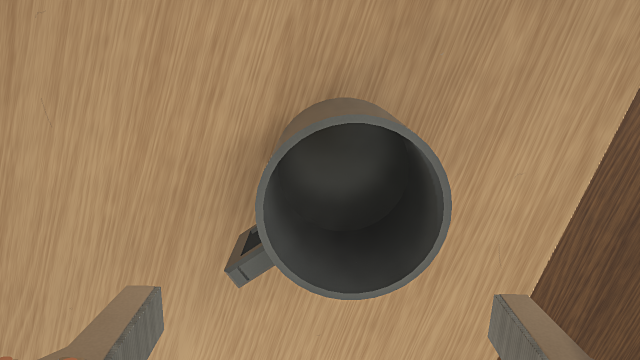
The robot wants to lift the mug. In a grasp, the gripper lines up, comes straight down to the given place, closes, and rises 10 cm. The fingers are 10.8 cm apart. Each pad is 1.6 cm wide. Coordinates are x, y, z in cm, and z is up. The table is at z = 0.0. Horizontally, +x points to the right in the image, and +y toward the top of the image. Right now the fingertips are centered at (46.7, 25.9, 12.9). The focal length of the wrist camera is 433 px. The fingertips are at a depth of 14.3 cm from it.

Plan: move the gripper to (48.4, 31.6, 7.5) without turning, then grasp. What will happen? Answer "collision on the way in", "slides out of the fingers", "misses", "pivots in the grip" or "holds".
slides out of the fingers

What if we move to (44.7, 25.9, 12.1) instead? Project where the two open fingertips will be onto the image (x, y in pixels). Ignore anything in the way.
(113, 296) and (423, 303)

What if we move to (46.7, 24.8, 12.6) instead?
(169, 331) and (483, 337)

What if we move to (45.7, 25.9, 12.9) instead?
(131, 308) and (459, 315)

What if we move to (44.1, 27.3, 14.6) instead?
(45, 297) and (425, 305)

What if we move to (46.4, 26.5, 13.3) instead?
(148, 298) and (487, 305)

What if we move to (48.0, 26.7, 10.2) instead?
(219, 249) and (497, 256)
